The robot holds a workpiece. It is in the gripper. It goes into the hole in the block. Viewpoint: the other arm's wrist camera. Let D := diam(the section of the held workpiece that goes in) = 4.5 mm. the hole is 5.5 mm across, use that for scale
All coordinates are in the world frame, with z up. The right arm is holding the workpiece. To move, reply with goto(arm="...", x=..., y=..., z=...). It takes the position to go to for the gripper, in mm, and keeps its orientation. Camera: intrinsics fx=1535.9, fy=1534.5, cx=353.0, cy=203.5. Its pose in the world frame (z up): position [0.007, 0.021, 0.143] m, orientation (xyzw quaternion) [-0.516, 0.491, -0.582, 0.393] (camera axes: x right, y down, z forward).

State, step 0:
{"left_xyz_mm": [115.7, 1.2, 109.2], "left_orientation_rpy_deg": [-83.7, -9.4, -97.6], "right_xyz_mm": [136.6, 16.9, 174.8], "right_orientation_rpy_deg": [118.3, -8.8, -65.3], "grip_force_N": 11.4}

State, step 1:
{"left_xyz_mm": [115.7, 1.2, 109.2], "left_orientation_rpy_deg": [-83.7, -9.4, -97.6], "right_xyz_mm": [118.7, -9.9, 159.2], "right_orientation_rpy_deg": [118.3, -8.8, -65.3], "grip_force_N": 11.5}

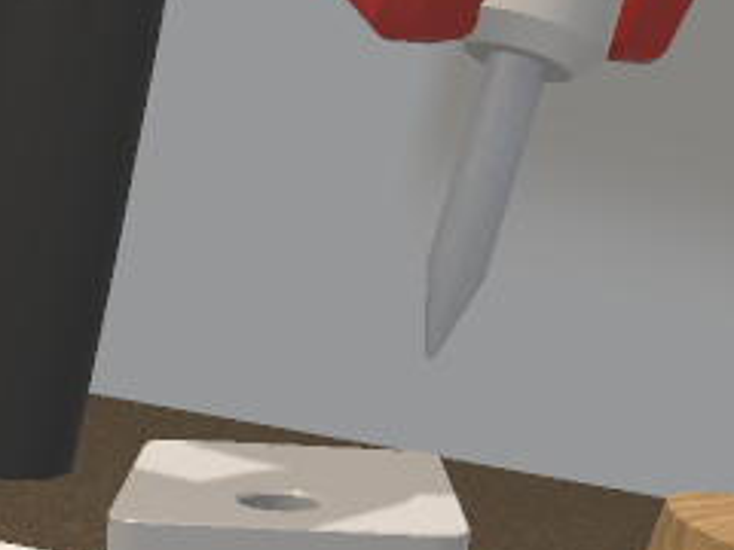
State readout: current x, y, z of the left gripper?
[115.7, 1.2, 109.2]
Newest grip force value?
11.5 N
